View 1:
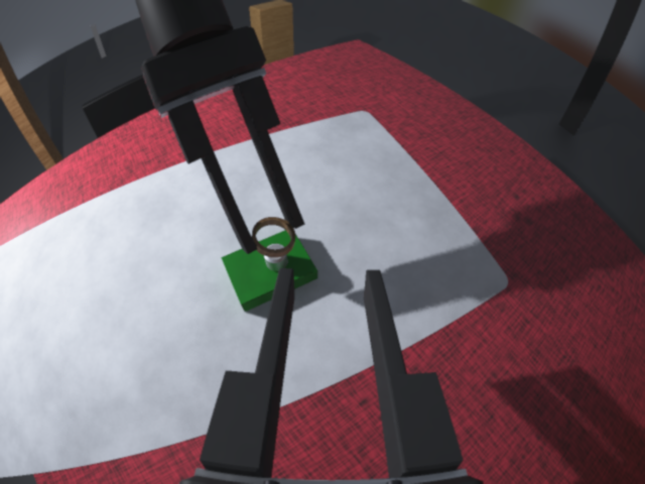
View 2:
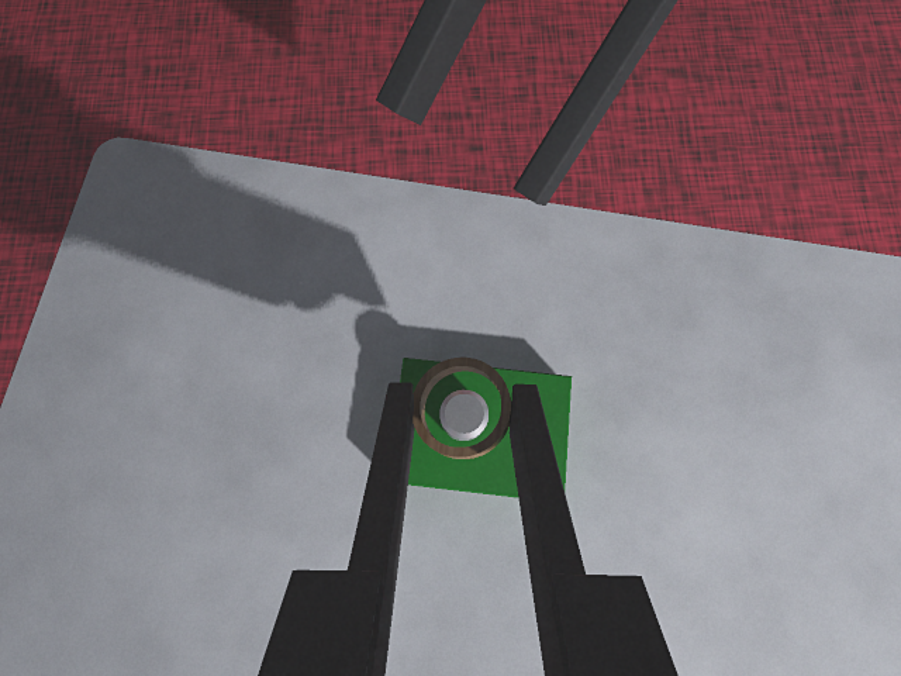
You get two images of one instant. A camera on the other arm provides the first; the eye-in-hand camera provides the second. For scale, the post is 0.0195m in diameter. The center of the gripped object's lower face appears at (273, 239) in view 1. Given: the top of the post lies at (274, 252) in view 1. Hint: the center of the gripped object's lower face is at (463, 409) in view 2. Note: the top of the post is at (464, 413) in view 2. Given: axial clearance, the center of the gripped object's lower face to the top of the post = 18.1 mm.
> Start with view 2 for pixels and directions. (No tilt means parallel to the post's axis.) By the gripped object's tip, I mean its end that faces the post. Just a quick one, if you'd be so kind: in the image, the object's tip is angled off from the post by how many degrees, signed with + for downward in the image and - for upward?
+5°

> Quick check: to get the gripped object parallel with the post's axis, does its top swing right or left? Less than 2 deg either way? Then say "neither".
Right

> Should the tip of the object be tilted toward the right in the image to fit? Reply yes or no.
no
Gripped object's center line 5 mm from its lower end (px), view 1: (273, 235)
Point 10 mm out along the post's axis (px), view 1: (273, 245)
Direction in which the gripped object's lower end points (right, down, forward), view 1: [-0.21, 0.56, 0.80]
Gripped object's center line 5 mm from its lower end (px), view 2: (461, 407)
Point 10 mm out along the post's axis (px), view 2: (465, 410)
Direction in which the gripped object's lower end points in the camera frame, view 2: [0.18, 0.32, 0.93]
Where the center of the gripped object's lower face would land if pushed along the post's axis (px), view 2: (462, 414)
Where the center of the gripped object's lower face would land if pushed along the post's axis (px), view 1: (275, 251)

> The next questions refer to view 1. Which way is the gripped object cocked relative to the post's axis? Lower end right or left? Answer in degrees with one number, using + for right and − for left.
-11

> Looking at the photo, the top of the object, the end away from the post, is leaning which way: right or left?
right
